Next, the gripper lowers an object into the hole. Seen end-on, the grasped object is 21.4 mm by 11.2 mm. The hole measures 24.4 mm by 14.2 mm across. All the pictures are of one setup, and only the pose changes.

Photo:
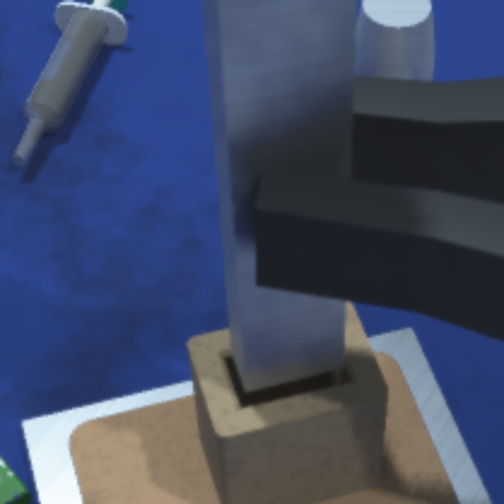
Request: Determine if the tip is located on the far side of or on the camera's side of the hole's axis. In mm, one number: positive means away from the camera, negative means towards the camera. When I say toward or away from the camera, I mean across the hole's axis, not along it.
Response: 0
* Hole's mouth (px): [287, 366]
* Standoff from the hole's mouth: 3 mm

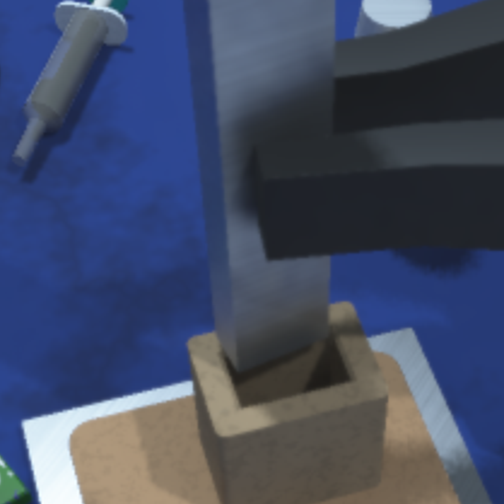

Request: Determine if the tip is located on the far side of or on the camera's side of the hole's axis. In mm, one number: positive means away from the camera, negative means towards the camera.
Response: 7
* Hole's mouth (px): [287, 366]
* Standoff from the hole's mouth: 2 mm

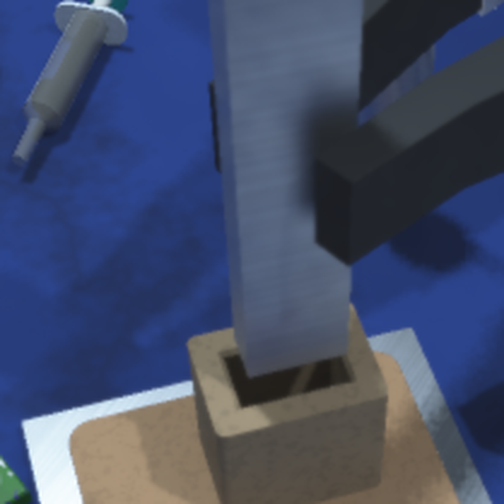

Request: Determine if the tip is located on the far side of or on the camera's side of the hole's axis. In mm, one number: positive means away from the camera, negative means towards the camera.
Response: 0
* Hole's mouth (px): [287, 366]
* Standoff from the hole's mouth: 7 mm

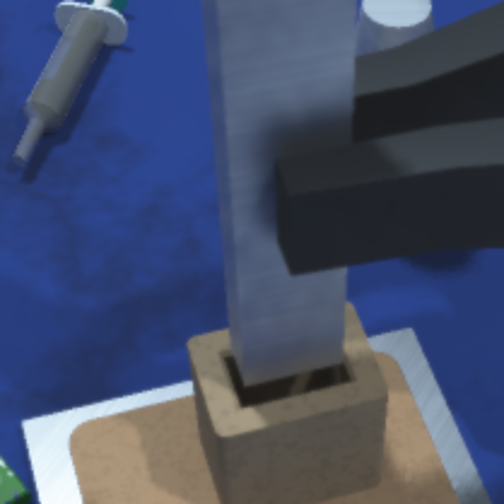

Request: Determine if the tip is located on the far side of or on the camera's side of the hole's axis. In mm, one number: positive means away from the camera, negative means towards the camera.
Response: 0
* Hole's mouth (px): [287, 366]
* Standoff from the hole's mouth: 4 mm

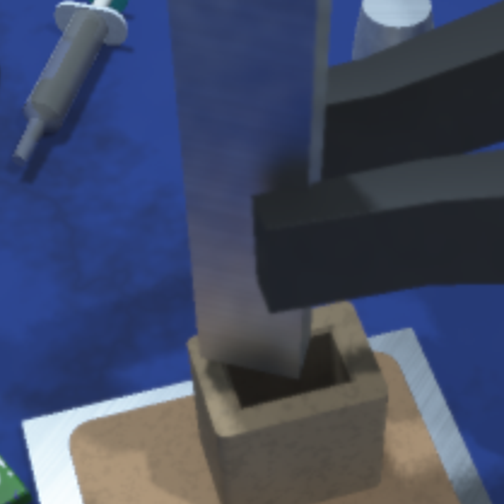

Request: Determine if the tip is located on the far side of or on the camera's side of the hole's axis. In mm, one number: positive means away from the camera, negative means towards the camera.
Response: 3
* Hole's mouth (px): [287, 366]
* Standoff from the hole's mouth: 3 mm

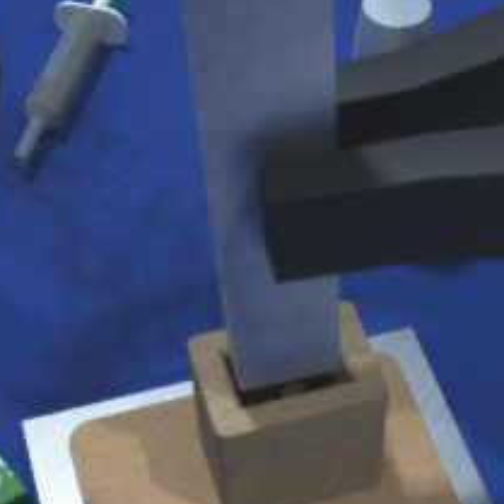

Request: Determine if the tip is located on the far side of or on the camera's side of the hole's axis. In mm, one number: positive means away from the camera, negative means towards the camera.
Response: -2
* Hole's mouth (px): [287, 366]
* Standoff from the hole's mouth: 5 mm

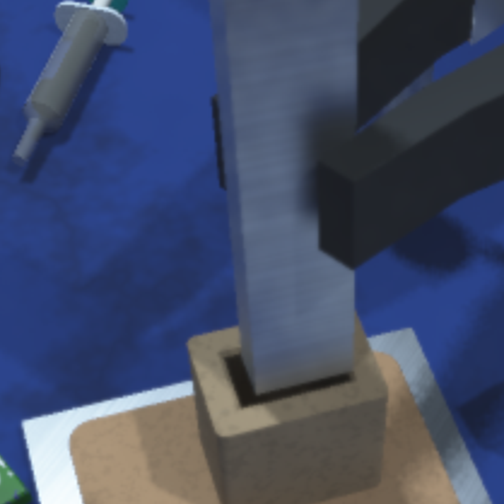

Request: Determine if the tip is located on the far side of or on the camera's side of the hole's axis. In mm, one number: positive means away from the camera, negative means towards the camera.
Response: 0
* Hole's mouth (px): [287, 366]
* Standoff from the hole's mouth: 1 mm

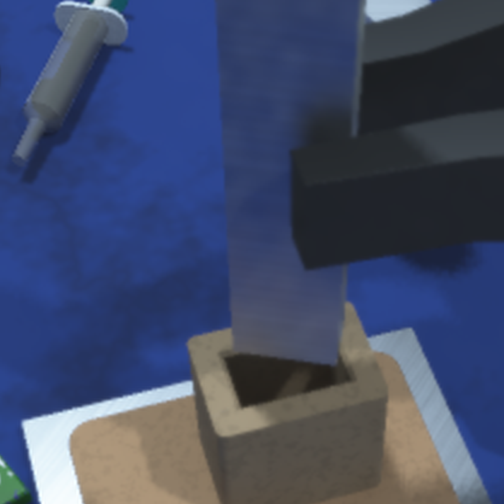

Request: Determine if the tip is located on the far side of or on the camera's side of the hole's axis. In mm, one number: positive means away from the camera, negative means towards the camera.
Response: 0
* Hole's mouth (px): [287, 366]
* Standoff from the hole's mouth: 10 mm
